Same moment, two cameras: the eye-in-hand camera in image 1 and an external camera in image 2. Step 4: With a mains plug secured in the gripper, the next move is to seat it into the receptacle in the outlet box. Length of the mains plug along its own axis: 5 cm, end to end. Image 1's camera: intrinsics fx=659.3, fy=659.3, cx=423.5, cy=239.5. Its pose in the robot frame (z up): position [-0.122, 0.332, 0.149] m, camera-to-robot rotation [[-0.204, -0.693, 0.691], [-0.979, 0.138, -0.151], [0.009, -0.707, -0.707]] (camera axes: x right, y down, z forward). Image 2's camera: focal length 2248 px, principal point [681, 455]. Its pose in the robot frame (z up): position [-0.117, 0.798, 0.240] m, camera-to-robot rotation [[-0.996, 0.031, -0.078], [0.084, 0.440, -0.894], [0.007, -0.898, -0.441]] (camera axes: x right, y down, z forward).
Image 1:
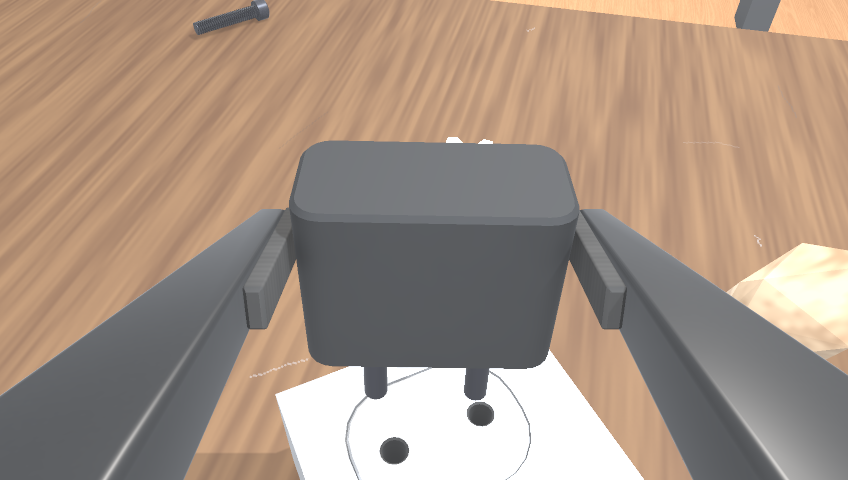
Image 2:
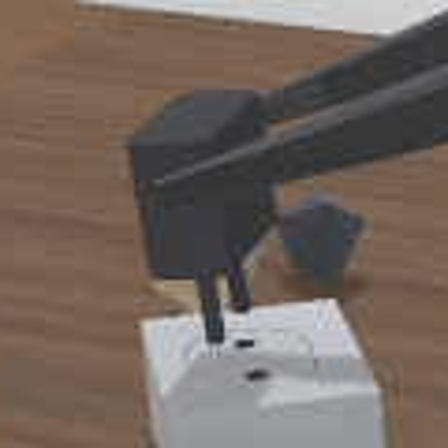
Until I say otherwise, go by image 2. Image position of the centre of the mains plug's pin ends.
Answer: [229, 327]
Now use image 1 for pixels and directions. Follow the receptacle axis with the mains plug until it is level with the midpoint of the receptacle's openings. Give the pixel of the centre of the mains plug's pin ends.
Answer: [425, 416]
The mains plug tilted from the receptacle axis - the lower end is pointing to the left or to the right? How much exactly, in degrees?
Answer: 1 deg left
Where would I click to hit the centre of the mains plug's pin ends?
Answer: [425, 392]
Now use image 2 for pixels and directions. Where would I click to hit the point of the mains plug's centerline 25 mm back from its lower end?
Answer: [211, 223]
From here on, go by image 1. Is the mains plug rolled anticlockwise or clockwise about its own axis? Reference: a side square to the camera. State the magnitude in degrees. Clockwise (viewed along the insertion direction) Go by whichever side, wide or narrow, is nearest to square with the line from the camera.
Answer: 2 deg anticlockwise
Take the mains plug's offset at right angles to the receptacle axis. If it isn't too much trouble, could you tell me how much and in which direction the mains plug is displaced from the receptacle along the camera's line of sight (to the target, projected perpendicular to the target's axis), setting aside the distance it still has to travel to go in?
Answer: 3.3 mm away from the camera
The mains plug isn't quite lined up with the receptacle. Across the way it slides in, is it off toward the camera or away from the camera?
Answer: away
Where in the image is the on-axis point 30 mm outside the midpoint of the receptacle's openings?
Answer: [442, 341]
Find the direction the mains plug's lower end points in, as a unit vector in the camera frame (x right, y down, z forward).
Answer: [-0.02, 0.77, 0.64]
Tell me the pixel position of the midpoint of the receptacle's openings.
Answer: [438, 431]
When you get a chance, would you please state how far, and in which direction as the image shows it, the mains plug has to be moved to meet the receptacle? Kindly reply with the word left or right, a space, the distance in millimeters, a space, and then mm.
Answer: right 2.8 mm
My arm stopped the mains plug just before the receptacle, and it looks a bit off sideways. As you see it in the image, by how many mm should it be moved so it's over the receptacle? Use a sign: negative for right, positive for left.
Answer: -2.8 mm
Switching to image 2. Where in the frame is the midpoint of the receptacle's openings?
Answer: [250, 359]
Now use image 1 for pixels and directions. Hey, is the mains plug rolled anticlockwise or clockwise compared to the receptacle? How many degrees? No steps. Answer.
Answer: 25 deg clockwise
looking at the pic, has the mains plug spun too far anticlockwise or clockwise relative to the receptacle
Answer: clockwise
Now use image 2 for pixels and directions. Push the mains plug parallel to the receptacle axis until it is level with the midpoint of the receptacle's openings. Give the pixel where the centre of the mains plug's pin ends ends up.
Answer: [233, 362]
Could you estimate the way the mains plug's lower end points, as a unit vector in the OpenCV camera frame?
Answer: [0.08, 0.91, 0.42]
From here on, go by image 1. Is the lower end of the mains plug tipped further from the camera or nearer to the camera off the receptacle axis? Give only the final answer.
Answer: Nearer
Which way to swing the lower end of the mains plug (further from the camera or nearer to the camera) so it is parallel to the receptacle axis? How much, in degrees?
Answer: 5 deg further
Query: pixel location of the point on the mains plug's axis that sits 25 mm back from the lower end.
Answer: [429, 300]
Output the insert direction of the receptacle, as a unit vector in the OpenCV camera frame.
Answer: [-0.01, 0.71, 0.71]
